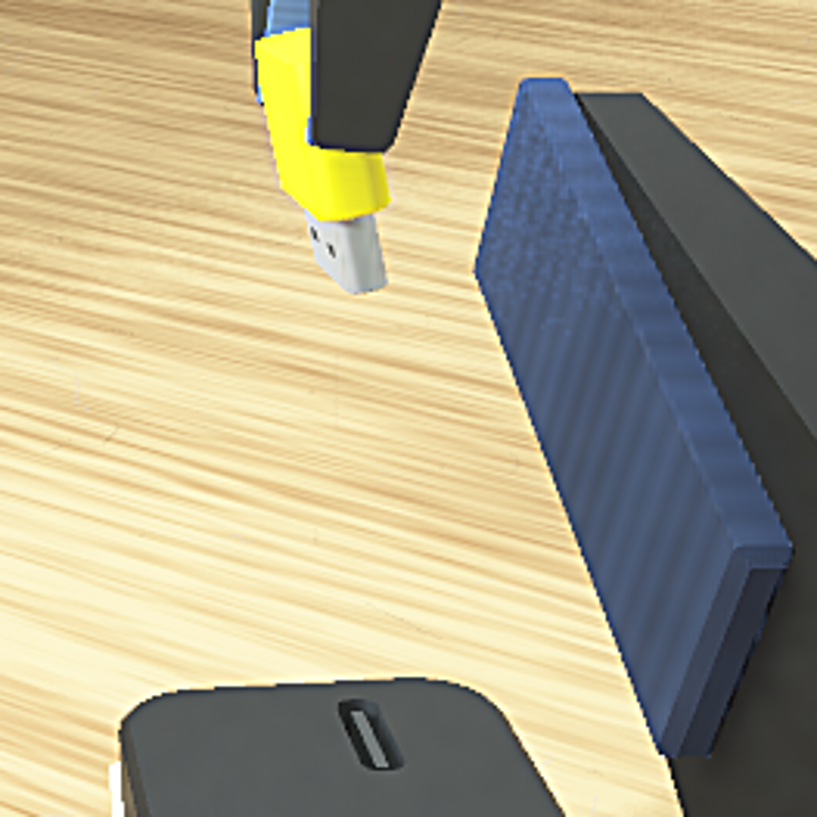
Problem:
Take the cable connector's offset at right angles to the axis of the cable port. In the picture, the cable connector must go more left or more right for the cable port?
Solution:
More right
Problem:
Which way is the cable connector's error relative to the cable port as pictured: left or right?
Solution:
Left
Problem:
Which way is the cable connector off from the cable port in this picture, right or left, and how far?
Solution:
Left, 2 mm
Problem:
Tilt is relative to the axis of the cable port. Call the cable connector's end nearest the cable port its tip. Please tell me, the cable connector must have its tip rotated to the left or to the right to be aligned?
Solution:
To the left.
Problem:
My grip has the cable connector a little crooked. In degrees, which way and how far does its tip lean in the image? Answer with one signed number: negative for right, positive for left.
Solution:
-10°
